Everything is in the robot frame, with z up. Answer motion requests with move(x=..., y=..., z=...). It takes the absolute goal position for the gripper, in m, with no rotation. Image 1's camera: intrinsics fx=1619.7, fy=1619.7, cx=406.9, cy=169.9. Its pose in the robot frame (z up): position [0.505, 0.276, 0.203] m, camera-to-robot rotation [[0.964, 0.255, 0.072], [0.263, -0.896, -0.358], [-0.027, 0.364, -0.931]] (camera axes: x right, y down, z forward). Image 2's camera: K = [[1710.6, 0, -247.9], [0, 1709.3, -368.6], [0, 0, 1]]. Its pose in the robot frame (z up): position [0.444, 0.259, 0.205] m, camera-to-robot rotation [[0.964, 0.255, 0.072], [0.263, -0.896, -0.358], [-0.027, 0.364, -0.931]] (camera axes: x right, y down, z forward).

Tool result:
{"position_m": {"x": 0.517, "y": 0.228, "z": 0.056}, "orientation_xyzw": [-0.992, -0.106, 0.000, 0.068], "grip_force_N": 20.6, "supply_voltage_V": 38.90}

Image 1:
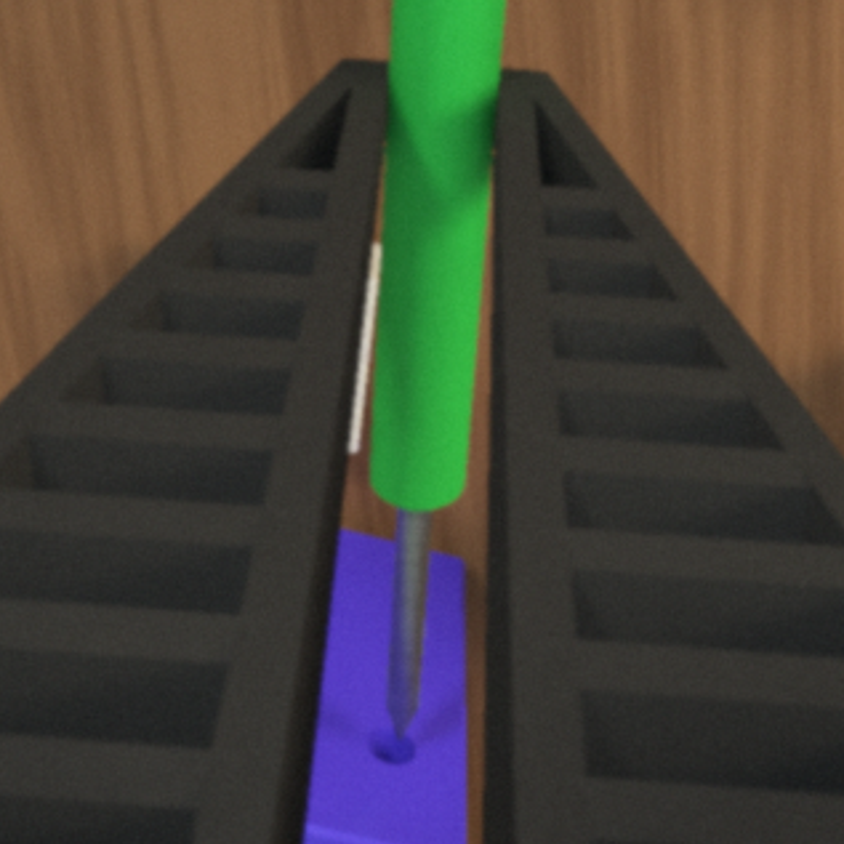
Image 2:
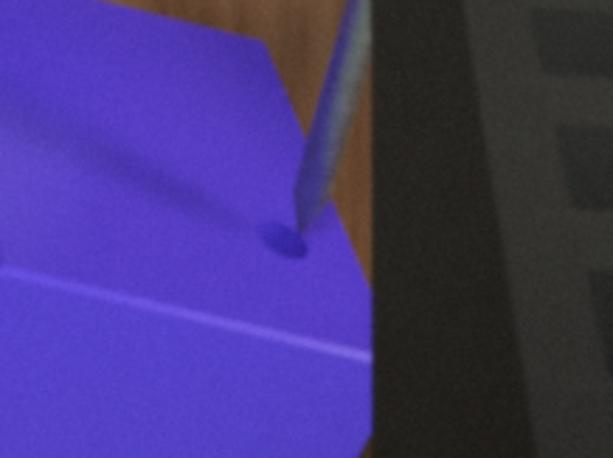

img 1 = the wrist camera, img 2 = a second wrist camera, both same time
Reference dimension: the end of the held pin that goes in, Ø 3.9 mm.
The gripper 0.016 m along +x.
move(x=0.533, y=0.228, z=0.056)
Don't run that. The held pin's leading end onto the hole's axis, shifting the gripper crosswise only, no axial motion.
move(x=0.517, y=0.228, z=0.054)
